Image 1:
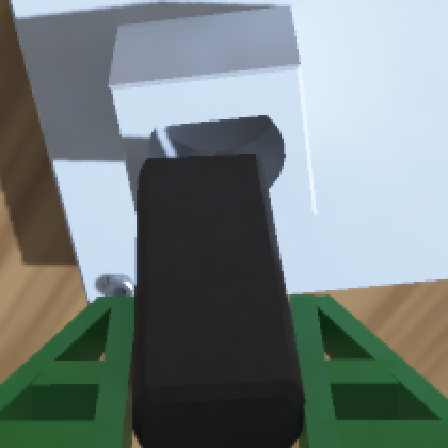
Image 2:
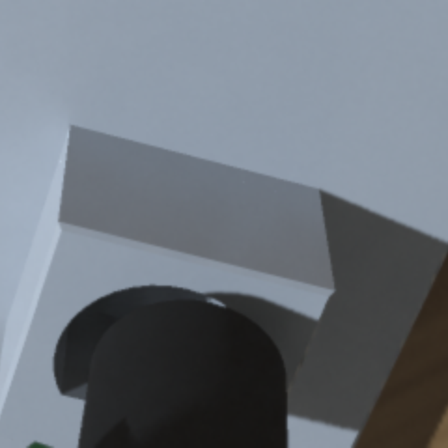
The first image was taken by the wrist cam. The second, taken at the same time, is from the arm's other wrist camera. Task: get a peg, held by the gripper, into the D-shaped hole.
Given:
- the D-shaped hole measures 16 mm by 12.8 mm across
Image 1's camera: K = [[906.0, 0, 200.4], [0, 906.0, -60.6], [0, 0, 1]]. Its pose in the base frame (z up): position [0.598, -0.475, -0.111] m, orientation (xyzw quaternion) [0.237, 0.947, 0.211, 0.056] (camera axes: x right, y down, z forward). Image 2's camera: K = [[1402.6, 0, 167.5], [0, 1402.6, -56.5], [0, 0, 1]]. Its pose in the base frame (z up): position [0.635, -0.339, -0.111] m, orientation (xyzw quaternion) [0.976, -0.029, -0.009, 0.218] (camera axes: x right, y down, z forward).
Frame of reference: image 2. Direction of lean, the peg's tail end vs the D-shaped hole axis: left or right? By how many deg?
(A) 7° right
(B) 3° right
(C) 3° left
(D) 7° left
C
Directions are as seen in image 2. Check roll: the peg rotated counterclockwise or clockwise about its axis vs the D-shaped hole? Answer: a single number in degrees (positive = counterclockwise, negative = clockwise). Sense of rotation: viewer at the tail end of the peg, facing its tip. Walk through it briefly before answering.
Across its tip, its midline runs from [109, 340] to [266, 401]
Matched to the D-shaped hole, that would run from [106, 348] to [270, 394]
So it's rolled about 7° clockwise
Answer: -7
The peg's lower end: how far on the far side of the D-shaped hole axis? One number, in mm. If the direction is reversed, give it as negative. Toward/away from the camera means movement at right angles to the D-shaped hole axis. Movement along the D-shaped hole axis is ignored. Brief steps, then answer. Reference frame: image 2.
Image 2: tip at [188, 371], D-shaped hole at [156, 367]
Image 1: tip at [201, 180], D-shaped hole at [216, 154]
Let g be the gap along the axis, d the offset away from image 2's camera, and s the offset to the right in image 2
s ≈ 2.4 mm
In image 2 it looks 0.2 mm out along the axis: 0.67 g + 0.74 d - 0.01 s = 0.2
In image 1 it looks 2.9 mm out along the axis: 0.62 g - 0.72 d + 0.31 s = 2.9
Solving: g = 1.9 mm, d = -1.4 mm
Answer: -1.4
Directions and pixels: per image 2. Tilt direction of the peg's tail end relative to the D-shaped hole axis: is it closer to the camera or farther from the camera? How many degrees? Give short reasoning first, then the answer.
If it were straight, the peg would be seen about 42° from end-on
It's seen about 41° from end-on
Its tail end leans 42 - 41 = 1° closer to the camera, so its tip points farther from the camera
Answer: closer, 1°
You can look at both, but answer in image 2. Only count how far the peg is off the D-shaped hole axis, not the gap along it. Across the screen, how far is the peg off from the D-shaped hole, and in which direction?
2.4 mm to the right
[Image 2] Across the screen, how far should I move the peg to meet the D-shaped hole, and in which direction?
2.4 mm to the left
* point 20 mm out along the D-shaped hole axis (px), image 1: [218, 288]
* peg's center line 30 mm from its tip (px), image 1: [219, 413]
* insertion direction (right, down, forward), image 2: [0.01, -0.43, 0.91]
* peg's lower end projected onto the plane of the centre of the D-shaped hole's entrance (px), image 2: [188, 354]
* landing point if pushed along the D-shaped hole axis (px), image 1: [201, 170]
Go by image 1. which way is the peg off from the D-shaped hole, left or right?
left
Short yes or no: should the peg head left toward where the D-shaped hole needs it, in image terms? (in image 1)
No
